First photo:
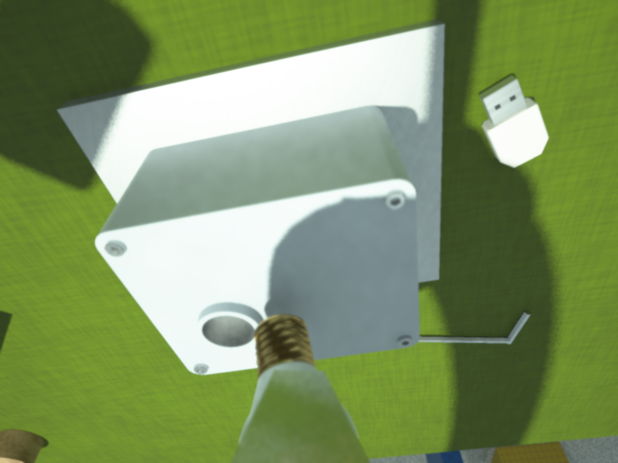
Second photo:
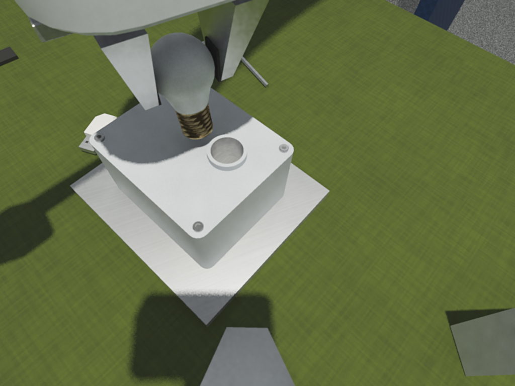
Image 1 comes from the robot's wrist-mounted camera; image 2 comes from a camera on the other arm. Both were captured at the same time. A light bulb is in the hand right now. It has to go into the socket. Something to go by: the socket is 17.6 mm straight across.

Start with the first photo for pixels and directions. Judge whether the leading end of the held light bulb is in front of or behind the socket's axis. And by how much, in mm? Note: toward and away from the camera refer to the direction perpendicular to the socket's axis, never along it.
9.0 mm in front

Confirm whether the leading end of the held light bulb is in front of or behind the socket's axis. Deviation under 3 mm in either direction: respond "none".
In front

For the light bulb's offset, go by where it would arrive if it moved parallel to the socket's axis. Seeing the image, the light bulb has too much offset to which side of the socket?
The right

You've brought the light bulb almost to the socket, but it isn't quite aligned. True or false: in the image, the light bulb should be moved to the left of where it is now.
True

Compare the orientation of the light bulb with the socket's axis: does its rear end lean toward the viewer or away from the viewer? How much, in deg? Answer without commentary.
2° toward

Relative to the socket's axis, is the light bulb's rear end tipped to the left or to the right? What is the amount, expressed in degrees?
9° right

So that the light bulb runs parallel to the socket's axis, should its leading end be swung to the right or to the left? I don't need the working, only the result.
Right
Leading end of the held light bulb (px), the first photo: (280, 330)
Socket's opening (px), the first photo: (228, 332)
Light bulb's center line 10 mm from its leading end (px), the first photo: (284, 357)
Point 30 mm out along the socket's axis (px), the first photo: (213, 424)
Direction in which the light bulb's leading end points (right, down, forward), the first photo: [-0.18, -0.62, 0.76]
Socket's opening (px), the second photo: (227, 150)
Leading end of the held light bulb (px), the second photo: (198, 129)
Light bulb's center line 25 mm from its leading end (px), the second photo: (187, 89)
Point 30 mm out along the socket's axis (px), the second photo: (224, 109)
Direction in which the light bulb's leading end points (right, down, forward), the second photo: [0.06, 0.60, 0.80]
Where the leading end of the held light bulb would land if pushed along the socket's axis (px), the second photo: (198, 134)
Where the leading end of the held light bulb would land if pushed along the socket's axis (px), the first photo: (280, 319)

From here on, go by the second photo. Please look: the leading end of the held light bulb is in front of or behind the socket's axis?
Behind
